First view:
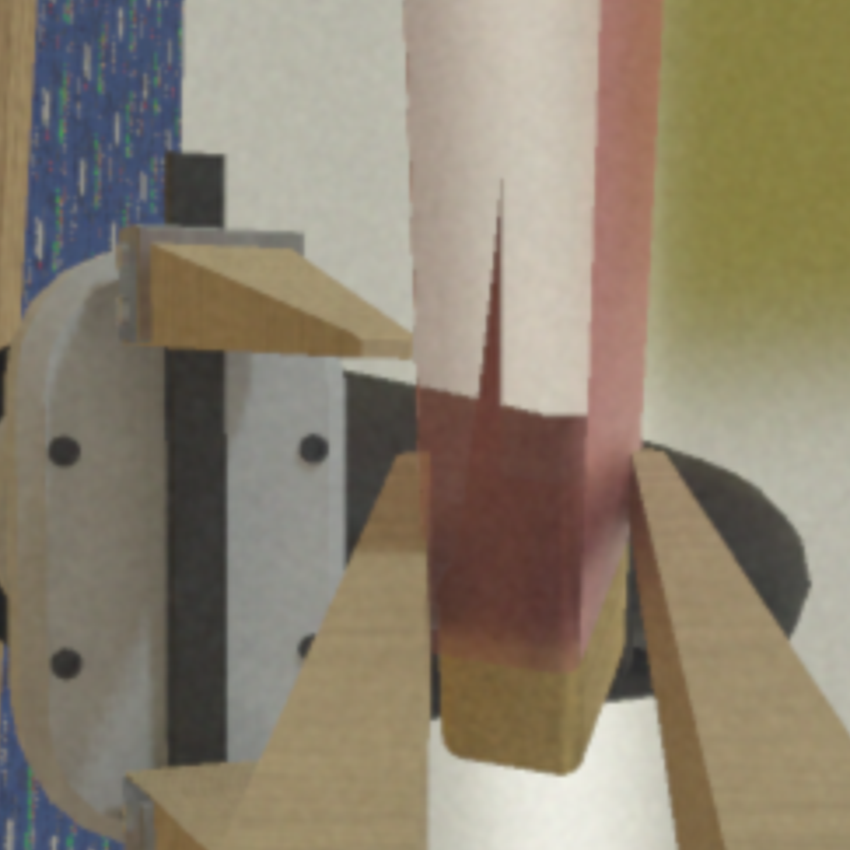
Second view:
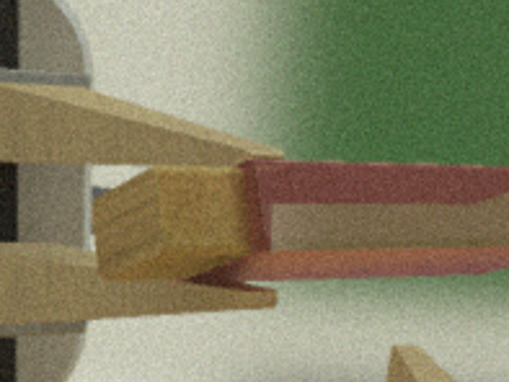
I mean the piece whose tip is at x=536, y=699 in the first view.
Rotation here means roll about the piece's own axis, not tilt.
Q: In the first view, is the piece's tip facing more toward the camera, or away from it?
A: away

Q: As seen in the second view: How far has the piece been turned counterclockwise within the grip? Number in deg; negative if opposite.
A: +17

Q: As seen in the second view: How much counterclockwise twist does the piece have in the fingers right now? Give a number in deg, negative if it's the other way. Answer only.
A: +17
